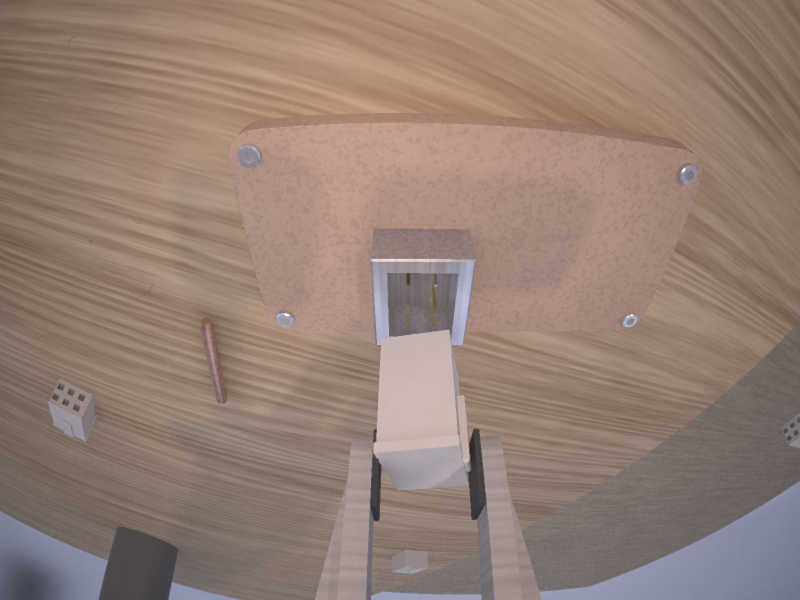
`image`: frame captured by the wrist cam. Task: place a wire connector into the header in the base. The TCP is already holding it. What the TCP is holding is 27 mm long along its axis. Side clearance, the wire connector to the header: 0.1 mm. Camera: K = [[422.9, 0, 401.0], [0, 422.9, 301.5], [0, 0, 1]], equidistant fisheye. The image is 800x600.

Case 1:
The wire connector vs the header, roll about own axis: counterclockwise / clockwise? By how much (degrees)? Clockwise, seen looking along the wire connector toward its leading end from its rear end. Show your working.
Across its leading end, its midline runs from [391, 363] to [454, 355]
Matched to the header, that would run from [390, 359] to [454, 359]
So it's rolled about 12° counterclockwise
Answer: Counterclockwise, 12 degrees
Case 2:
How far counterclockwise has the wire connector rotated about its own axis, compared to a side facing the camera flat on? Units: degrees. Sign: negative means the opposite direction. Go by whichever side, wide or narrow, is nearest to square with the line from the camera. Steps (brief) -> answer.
Across its leading end, its midline runs from [391, 363] to [454, 355]
Square to the camera, that would run from [390, 360] to [454, 358]
So it's rolled about 9° counterclockwise
Answer: 9
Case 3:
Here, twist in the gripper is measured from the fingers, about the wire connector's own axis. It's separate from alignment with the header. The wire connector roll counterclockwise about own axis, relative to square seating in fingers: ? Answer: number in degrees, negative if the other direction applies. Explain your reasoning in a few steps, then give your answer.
Across its leading end, its midline runs from [391, 363] to [454, 355]
Square in the fingers, that would run from [390, 359] to [454, 359]
So it's rolled about 12° counterclockwise
Answer: 12
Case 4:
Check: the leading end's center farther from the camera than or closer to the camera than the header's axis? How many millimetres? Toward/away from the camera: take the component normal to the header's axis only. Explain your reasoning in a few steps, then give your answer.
Leading end at [422, 359], header at [421, 307]
Gap along the axis ≈ 6.5 mm
Pushed straight in, it lands at [421, 338]
Its miss has a component of 31.3 px farther from the camera
Scale that way ≈ 3.08 px/mm
Offset = 31.3 / 3.08 = 10.2 mm
Answer: Farther, 10.2 mm
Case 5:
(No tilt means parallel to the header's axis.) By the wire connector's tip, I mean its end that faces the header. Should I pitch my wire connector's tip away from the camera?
Yes.
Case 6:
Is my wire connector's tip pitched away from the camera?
No.
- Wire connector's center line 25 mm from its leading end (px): [425, 461]
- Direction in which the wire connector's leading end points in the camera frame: [0.01, -0.71, 0.71]
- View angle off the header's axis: 43 degrees
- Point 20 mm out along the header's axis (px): [424, 379]
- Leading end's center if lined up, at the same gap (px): [422, 328]
